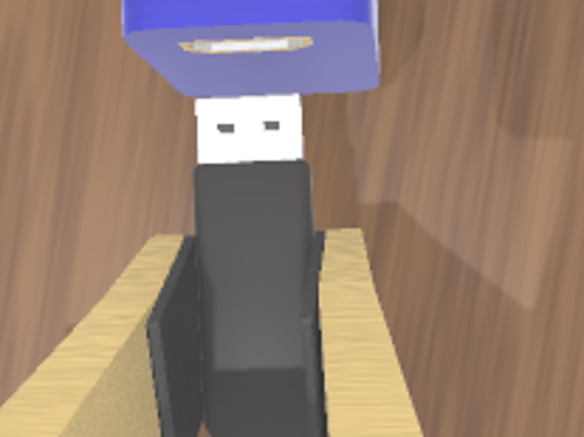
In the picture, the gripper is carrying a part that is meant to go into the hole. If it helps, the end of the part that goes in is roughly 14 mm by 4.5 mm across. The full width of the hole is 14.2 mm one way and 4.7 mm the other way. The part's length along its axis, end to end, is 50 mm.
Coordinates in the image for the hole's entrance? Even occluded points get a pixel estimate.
(247, 45)
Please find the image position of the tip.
(249, 98)
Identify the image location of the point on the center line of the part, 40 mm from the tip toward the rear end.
(262, 390)
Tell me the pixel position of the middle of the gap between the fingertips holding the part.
(262, 309)
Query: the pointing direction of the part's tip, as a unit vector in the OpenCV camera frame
[-0.04, -1.00, -0.03]
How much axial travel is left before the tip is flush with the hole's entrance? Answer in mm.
4.7 mm
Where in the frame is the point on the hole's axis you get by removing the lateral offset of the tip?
(249, 82)
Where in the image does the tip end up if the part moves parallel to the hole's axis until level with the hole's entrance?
(248, 64)
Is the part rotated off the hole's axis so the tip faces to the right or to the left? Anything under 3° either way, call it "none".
none
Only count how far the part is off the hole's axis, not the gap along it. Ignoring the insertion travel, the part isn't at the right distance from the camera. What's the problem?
It's too far from the camera.
